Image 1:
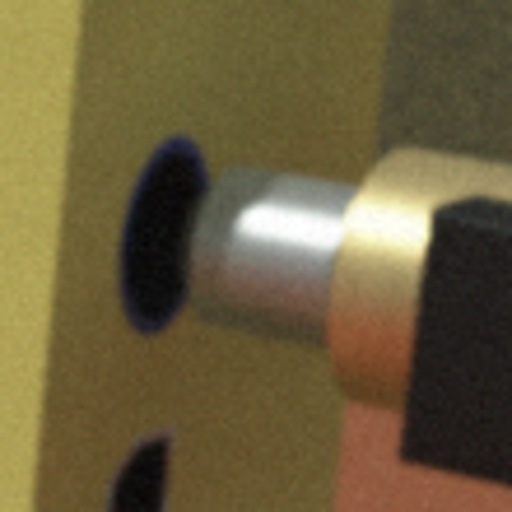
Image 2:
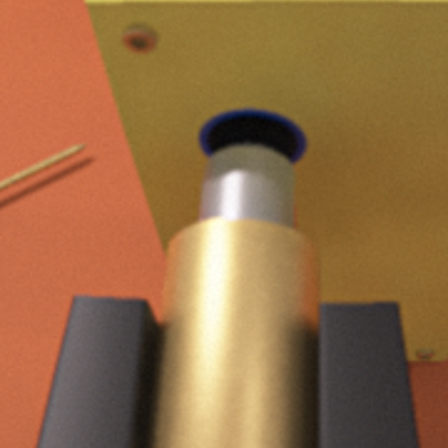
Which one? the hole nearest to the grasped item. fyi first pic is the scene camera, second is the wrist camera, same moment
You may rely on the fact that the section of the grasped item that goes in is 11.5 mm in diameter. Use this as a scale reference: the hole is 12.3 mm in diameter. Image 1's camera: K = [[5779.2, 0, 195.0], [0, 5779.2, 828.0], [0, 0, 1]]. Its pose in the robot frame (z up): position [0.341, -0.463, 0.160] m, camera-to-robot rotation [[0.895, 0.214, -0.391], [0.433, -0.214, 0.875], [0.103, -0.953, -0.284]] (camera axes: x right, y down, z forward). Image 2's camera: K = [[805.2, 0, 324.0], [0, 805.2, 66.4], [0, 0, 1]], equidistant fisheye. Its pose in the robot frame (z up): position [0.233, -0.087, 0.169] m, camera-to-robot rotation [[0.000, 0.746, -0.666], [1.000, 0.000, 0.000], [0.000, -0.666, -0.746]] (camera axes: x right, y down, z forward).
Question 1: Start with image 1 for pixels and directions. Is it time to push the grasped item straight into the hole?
Yes. It's lined up and straight, so slide it straight in.
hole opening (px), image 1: [164, 236]
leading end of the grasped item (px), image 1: [204, 242]
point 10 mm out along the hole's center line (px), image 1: [291, 260]
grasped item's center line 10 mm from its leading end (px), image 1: [332, 267]
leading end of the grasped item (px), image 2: [250, 161]
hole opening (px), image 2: [252, 142]
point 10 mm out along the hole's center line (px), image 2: [248, 207]
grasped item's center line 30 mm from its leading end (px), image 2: [237, 383]
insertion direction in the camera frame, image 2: [0.00, -0.75, 0.67]
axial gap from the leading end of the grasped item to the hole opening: 3.2 mm
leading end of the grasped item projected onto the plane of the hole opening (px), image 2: [251, 142]
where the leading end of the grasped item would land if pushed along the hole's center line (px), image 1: [164, 234]
